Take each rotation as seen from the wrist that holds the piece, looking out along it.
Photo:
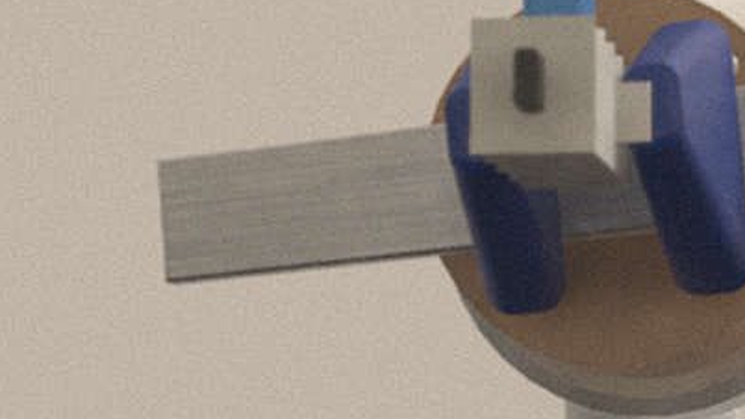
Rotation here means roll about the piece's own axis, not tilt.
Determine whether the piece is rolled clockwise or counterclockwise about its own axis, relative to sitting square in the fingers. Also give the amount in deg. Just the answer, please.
counterclockwise, 6°

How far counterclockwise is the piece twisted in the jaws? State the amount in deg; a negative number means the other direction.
6
